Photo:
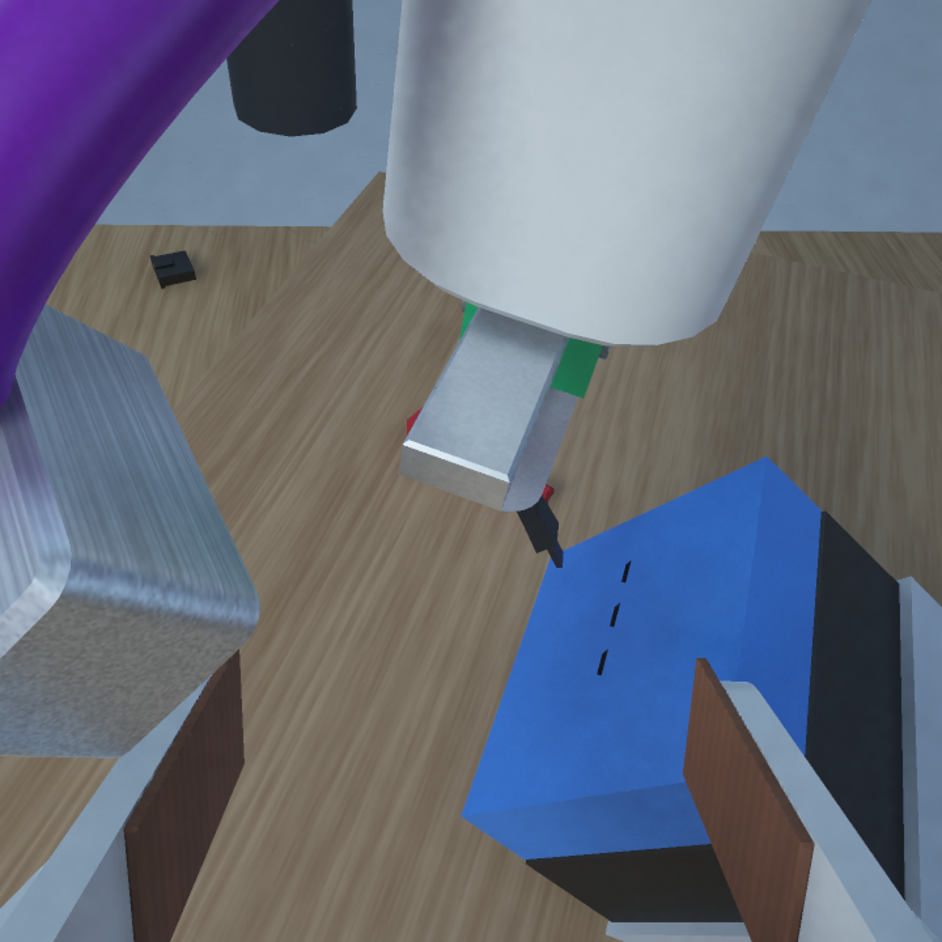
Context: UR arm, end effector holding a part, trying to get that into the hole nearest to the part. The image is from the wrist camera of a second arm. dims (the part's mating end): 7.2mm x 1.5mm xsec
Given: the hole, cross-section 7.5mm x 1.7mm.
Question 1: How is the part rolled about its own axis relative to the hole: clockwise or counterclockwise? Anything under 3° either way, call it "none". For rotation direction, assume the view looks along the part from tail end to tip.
counterclockwise

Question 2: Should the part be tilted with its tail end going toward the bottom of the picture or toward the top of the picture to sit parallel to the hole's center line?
down

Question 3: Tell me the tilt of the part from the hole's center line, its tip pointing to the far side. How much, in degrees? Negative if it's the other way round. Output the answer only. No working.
+2

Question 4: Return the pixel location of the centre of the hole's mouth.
[614, 615]

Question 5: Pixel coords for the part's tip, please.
[560, 561]

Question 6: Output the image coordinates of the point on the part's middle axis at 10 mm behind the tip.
[541, 526]

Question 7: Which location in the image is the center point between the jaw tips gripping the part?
[502, 475]

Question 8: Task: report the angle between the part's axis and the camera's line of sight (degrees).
64

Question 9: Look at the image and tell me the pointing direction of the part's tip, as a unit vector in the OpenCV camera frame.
[0.46, 0.84, 0.30]

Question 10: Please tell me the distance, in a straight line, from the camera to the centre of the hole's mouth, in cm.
20.5 cm

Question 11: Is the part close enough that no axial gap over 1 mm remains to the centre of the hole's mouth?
no

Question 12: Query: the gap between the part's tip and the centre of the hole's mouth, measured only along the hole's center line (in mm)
20.3

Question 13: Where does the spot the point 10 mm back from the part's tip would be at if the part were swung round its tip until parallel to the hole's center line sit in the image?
[529, 535]

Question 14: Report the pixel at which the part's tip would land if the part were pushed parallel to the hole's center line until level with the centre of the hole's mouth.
[619, 610]
